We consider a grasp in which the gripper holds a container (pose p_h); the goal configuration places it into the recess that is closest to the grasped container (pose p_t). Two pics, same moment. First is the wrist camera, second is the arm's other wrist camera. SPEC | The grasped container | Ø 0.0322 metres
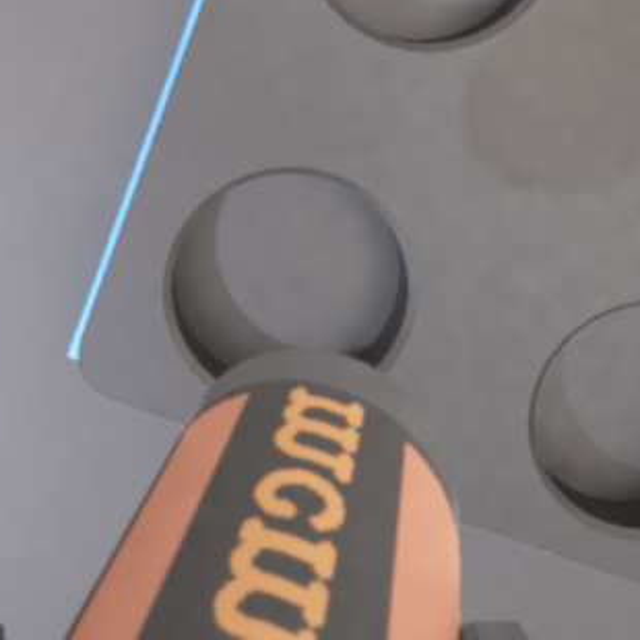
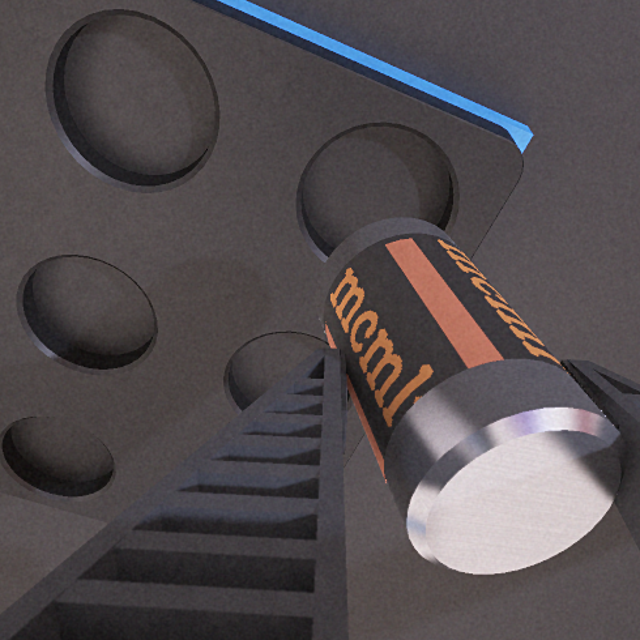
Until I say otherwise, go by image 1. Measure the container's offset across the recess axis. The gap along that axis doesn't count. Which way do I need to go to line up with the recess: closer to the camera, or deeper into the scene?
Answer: Closer to the camera.
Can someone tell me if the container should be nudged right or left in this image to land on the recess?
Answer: It should be nudged right.
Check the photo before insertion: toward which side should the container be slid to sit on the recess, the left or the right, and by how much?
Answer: The right, 0.8 mm
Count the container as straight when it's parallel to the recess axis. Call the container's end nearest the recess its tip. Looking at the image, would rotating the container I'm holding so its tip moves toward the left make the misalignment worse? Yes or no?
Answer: No
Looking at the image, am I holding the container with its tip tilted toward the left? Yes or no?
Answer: No
